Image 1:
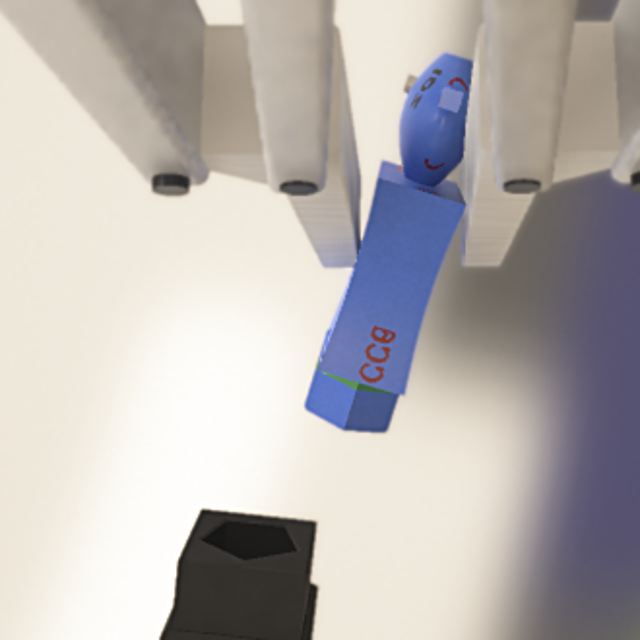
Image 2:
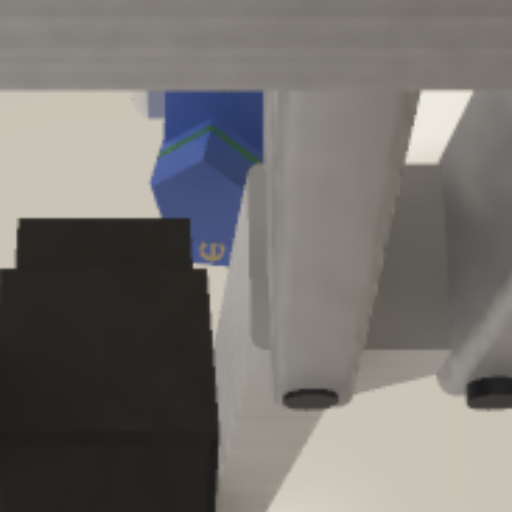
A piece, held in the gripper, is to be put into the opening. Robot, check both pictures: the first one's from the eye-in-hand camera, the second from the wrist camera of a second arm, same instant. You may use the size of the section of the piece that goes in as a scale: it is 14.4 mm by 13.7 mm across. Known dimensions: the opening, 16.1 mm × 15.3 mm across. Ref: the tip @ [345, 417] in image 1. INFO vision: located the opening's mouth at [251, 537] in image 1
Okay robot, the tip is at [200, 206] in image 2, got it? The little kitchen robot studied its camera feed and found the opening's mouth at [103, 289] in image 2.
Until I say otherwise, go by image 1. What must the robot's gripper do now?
Swing the piece's back end 10 degrees left, pivoting on its tip. Shift the piece 13.2 mm left and 1.3 mm to the near side. Then slide it straight in.
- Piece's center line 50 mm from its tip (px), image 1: [436, 127]
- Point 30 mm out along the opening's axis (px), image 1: [269, 364]
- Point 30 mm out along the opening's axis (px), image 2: [103, 161]
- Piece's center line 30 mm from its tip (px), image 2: [228, 98]
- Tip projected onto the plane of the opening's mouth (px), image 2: [208, 302]
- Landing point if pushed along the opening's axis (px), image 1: [330, 542]
